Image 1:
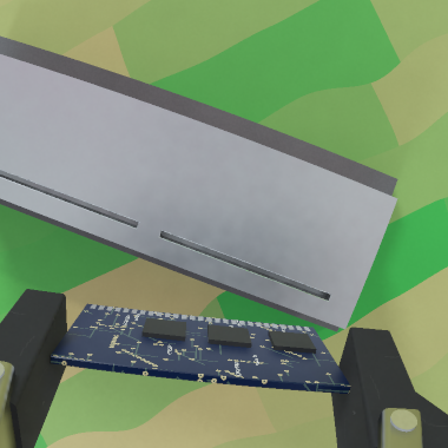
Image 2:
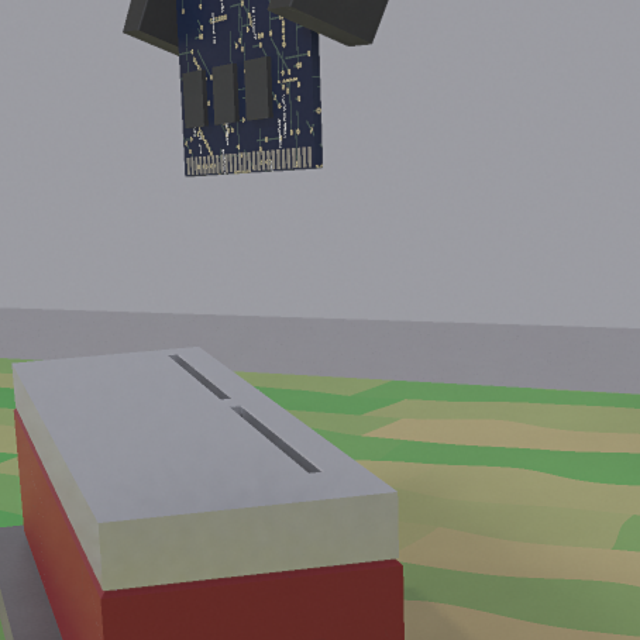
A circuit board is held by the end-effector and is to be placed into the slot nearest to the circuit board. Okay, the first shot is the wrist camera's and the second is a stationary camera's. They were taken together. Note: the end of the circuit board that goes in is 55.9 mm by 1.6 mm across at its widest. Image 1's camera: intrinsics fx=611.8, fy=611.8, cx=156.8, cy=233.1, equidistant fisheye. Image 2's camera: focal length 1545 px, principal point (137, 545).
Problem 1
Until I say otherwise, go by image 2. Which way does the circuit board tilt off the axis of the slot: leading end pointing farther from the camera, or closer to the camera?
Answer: Closer
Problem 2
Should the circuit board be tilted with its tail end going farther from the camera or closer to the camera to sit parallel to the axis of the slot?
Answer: Closer
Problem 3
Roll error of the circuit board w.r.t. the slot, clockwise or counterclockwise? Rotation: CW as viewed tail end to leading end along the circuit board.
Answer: Counterclockwise
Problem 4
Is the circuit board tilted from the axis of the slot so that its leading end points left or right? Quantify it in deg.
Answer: 0°
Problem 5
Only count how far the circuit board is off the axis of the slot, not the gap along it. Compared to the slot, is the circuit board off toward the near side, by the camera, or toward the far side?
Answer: Toward the near side, 7.0 mm.
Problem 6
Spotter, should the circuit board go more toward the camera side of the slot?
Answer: No
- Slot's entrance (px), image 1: (246, 266)
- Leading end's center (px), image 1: (200, 319)
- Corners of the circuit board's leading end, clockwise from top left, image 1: (90, 303), (310, 326), (309, 333), (89, 310)
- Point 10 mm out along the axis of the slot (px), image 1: (247, 271)
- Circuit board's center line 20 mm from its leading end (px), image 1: (201, 344)
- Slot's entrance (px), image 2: (198, 375)
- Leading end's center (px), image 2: (248, 173)
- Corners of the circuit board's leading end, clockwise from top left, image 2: (186, 177), (313, 169), (320, 168), (193, 176)
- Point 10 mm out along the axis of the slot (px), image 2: (195, 327)
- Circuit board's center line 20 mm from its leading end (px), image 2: (244, 68)
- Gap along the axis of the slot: 41.3 mm
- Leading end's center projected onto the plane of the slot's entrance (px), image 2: (257, 377)
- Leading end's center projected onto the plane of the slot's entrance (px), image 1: (205, 287)
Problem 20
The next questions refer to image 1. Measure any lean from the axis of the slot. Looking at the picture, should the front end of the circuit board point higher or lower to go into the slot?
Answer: lower
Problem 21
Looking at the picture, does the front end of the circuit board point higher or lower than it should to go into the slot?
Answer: higher
